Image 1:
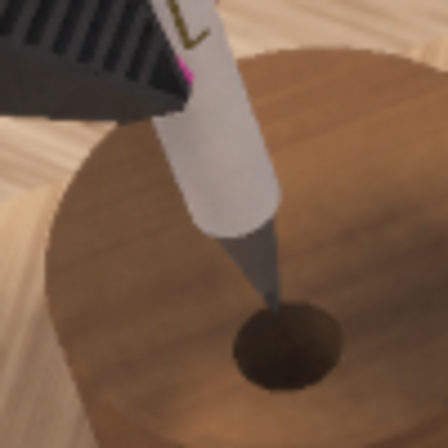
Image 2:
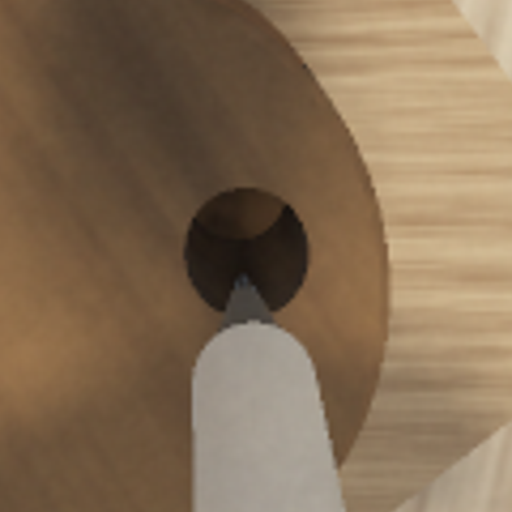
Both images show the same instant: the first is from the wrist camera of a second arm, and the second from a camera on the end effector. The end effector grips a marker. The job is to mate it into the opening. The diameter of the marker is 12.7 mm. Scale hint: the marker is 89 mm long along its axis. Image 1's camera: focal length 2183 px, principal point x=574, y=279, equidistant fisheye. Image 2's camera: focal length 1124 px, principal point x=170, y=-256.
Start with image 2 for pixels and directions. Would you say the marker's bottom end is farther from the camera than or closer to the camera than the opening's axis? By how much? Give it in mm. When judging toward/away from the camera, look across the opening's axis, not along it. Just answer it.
Farther, 0.7 mm
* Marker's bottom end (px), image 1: x=276, y=308
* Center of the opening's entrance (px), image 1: x=288, y=346
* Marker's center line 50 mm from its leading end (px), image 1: x=188, y=76
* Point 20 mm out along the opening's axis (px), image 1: x=269, y=264
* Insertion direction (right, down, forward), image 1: [0.03, 0.60, 0.80]
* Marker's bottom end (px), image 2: x=242, y=280
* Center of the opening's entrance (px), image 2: x=246, y=252
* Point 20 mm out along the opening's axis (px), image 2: x=255, y=307
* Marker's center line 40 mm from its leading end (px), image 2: x=264, y=476
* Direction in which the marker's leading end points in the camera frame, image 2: [0.02, 0.04, 1.00]
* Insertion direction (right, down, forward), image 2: [0.02, 0.14, 0.99]
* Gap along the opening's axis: 8.2 mm
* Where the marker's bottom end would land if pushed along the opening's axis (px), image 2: x=239, y=259
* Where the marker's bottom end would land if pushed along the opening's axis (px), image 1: x=284, y=340
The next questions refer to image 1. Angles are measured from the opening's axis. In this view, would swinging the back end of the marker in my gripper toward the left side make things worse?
Yes
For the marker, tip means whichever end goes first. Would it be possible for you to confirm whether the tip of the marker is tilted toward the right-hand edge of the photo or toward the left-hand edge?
It is tilted toward the right-hand edge.
